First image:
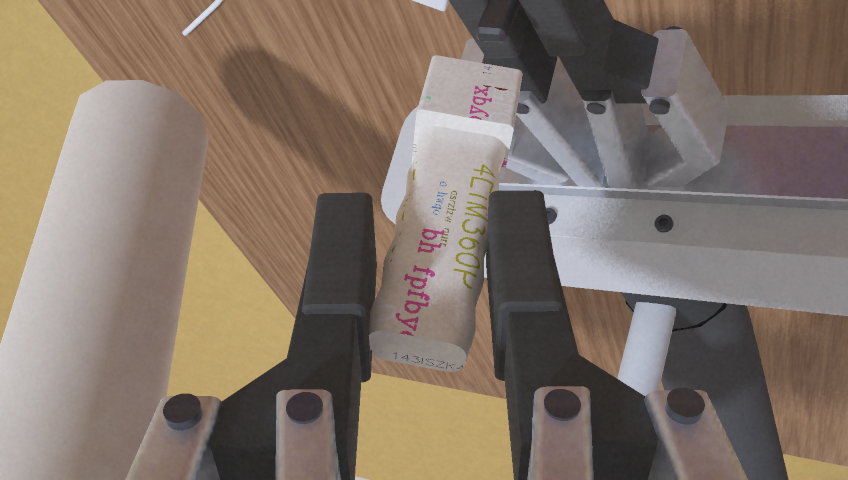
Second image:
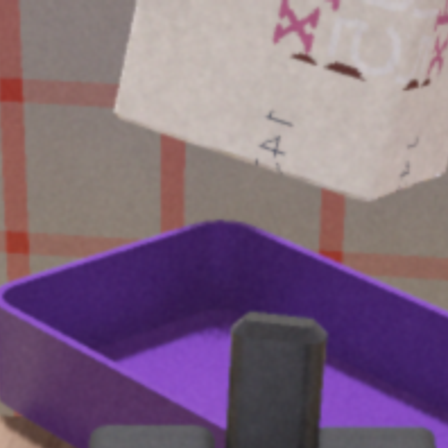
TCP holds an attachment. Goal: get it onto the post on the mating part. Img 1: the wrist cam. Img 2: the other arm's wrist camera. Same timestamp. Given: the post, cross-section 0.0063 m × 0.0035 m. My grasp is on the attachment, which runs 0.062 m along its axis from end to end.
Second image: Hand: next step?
Swing the attachment's tail end 10 deg to the left, pivoting on its leading end. Twist it 13 deg anticlockwise, as seen from its tail end. Shift the attachment 1 mm to the right and 3 mm away from the viewer. Then push it straight on.

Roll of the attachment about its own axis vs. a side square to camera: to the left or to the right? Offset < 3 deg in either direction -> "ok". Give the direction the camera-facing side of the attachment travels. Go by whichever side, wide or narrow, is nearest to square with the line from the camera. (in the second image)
Left

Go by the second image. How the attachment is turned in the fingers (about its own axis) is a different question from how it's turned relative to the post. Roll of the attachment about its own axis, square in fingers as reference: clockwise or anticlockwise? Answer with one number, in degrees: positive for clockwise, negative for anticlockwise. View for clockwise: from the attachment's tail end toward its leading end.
5
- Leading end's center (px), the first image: [473, 91]
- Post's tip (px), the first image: [489, 37]
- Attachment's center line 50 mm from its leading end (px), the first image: [430, 289]
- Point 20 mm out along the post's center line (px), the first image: [459, 104]
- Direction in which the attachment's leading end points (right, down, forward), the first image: [0.17, -0.73, 0.66]
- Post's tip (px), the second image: [279, 319]
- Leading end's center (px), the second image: [283, 146]
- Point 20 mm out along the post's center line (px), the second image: [299, 14]
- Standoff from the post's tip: 12 mm
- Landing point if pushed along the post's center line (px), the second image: [271, 335]
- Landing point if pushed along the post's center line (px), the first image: [491, 50]
